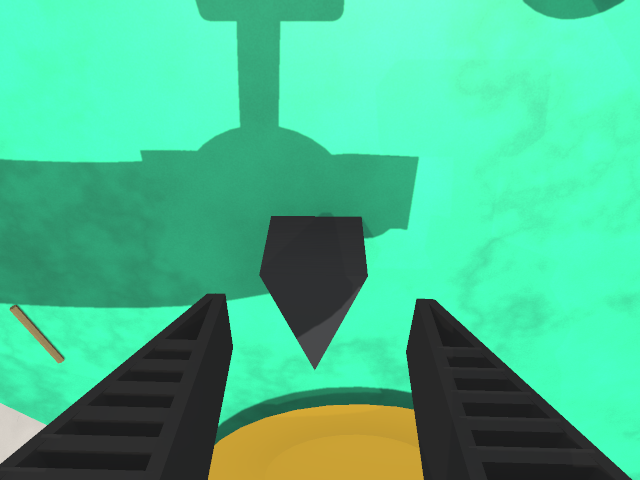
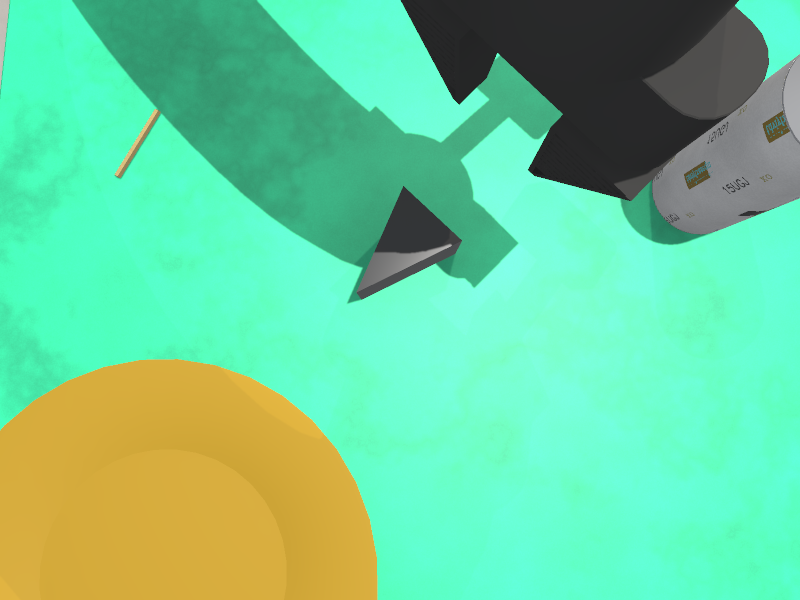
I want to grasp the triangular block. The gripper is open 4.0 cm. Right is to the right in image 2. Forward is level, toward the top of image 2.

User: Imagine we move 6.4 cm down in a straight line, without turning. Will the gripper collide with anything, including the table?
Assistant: No.
